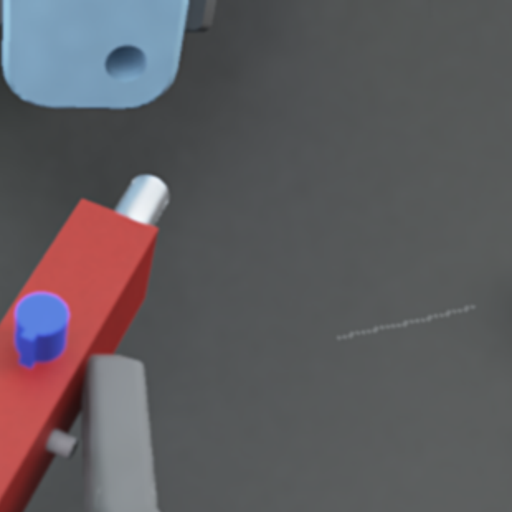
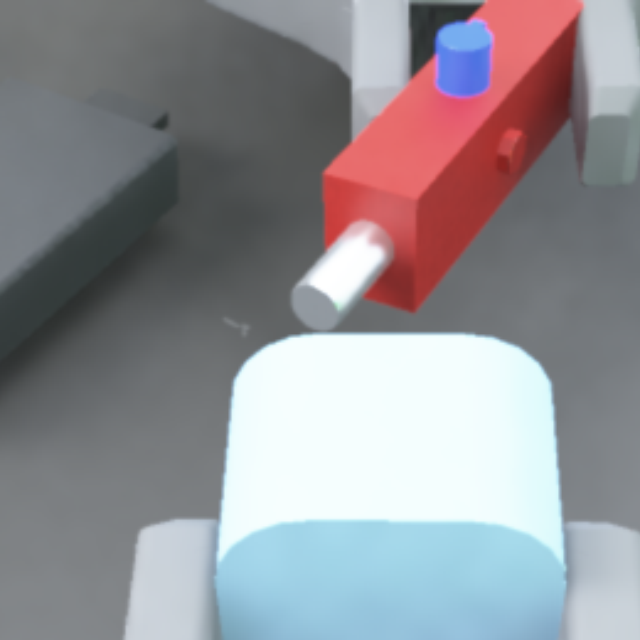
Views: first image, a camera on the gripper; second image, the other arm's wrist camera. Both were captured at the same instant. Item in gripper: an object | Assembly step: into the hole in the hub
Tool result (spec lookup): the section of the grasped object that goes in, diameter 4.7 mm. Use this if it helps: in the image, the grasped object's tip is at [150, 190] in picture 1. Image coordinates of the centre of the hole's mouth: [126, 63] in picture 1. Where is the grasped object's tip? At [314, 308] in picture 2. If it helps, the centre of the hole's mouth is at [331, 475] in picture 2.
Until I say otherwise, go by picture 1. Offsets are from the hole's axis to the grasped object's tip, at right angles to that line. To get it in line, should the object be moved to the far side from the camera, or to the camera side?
To the camera side, 3 mm.

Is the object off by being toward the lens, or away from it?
Away from the lens, 3 mm.

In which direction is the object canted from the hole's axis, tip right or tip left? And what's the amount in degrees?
right, 27°

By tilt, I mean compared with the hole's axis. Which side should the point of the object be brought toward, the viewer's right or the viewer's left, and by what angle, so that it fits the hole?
The viewer's left, 27°
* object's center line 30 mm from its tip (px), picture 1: [31, 387]
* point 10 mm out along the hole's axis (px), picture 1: [130, 114]
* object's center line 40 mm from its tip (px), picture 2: [510, 83]
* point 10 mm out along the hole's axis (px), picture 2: [335, 377]
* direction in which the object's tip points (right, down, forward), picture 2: [-0.46, 0.65, -0.60]
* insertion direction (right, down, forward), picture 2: [-0.02, 0.79, -0.61]
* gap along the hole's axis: 20 mm
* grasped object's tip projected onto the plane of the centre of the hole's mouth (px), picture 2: [304, 497]
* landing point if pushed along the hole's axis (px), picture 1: [140, 81]
